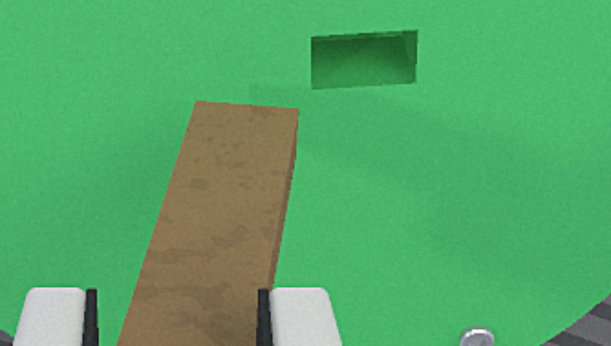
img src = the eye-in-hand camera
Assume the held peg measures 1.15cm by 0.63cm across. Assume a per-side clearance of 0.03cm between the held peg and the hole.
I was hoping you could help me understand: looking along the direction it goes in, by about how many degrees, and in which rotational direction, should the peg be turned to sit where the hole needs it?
4° counterclockwise
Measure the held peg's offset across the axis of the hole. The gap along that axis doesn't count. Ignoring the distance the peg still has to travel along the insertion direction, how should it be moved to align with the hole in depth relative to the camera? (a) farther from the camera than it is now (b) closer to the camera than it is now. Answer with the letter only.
b
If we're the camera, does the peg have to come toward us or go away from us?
toward us
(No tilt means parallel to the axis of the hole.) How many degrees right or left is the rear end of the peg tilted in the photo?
8° left.
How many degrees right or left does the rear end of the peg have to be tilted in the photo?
8° right.
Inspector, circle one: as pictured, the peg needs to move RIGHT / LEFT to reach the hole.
Right
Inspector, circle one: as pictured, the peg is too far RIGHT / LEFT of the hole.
Left
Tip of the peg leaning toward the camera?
No
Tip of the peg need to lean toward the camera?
Yes
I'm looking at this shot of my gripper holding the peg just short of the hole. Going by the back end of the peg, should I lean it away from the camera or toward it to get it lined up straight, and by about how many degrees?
Away from the camera, 5°
